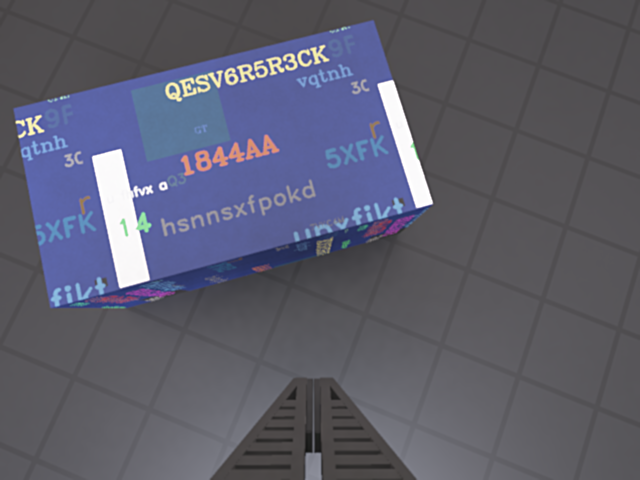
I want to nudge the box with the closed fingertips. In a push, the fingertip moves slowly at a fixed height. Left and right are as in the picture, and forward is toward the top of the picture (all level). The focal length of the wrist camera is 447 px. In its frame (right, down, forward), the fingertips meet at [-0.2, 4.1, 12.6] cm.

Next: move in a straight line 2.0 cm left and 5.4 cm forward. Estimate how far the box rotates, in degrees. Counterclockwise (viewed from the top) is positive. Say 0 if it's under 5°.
0
